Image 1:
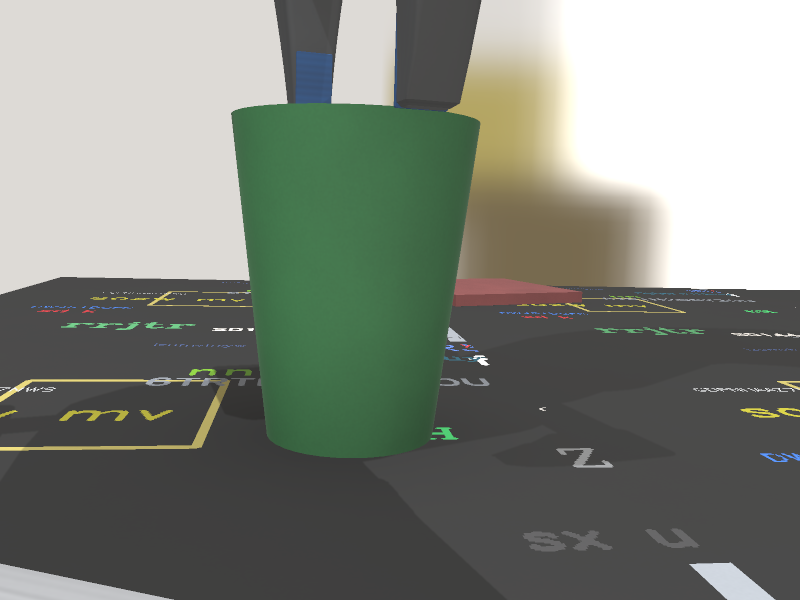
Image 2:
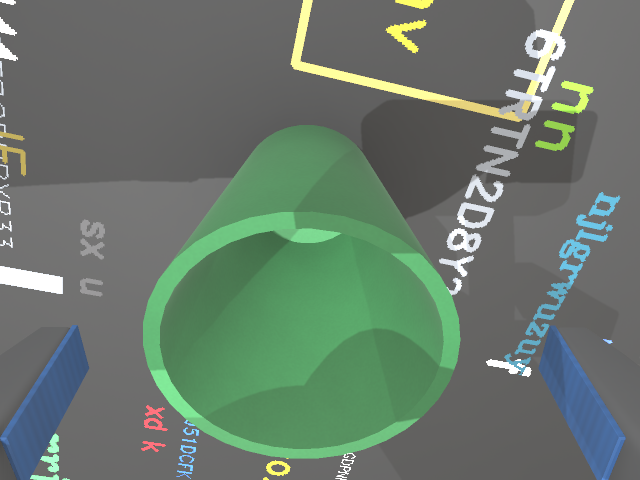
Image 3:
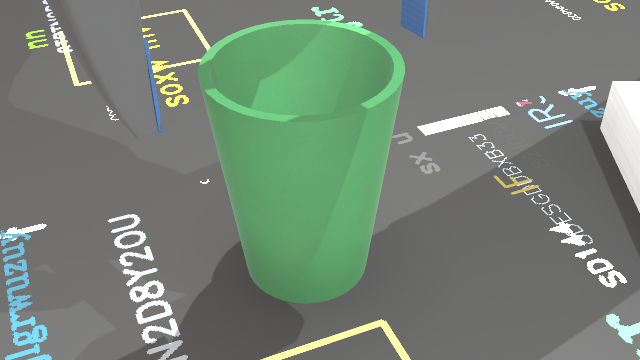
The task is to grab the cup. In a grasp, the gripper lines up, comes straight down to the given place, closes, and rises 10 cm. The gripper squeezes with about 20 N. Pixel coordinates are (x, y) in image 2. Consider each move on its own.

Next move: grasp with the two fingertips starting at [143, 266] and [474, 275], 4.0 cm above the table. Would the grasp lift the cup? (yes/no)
yes

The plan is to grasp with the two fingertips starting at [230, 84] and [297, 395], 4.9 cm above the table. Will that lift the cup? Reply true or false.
true

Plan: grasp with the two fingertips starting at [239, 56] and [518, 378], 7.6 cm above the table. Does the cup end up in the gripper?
No.
